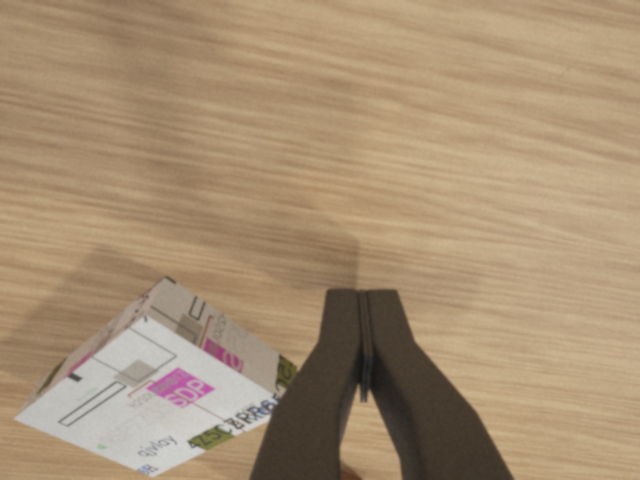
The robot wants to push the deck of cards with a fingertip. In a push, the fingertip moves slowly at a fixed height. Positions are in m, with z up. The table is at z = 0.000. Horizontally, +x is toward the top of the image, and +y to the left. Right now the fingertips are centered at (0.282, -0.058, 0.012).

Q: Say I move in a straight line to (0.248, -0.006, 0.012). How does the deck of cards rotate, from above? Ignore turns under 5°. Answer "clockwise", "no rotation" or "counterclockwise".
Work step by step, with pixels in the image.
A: The push goes from (360, 313) to (212, 376).
In the image, it goes mostly left.
The center of mass is at (158, 392). Projected to the push's height, it's at (155, 400).
The push's line passes through the center of mass.
Pushing left, through the center of mass, slides it with almost no turn.
Answer: no rotation

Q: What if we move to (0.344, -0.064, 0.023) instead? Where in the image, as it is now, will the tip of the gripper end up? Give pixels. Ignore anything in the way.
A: (414, 127)

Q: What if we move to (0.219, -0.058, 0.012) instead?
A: (350, 420)

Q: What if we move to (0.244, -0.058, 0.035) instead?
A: (357, 446)
